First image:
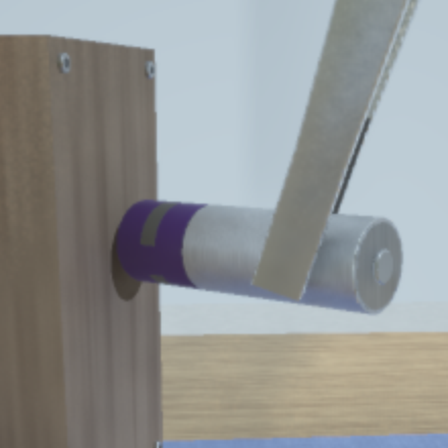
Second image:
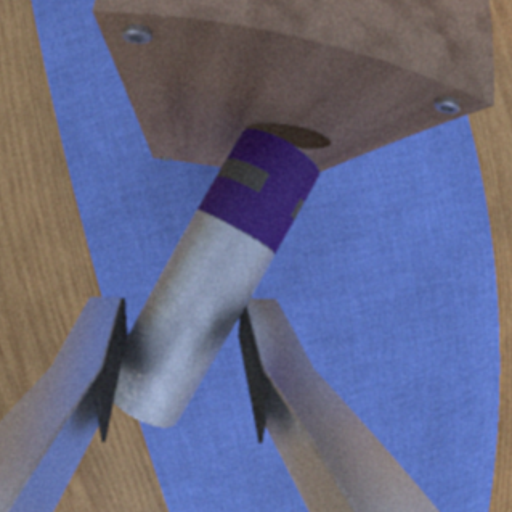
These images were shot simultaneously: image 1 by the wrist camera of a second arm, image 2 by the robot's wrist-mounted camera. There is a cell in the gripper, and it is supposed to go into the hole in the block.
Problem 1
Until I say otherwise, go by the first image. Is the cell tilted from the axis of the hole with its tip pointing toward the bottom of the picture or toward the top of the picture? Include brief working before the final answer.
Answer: Tip at [145, 240]
50 mm back along its center line: [303, 258]
If it were straight, that would be at [335, 250]
The difference has a component of 9.4 px toward the bottom of the picture
At about 4.27 px/mm, that's 9.4 / 4.27 = 2.2 mm
Its back end leans asin(2.2 / 50) = 3° that way, so its tip points toward the top of the picture
=> Up

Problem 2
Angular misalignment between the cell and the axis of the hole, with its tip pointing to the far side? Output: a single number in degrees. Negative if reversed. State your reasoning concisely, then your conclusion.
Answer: If it were straight, the cell would be seen about 67° from end-on
It's seen about 46° from end-on
Its back end leans 67 - 46 = 21° to the near side, so its tip points to the far side
=> 21

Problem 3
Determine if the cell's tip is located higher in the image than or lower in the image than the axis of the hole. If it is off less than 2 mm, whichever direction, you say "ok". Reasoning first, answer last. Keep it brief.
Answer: Tip at [145, 240], hole at [128, 258]
Gap along the axis ≈ 5.6 mm
Pushed straight in, it lands at [125, 239]
Its miss has a component of 18.9 px toward the top of the picture
Scale that way ≈ 3.85 px/mm
Offset = 18.9 / 3.85 = 4.9 mm
=> Higher
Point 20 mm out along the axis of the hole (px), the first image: [200, 263]
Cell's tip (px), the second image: [281, 152]
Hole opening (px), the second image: [287, 136]
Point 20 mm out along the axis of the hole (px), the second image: [276, 213]
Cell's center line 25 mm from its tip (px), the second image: [230, 242]
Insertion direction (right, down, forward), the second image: [0.14, -0.96, -0.23]
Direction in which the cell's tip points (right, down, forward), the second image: [0.49, -0.85, -0.19]
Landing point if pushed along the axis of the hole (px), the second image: [284, 130]
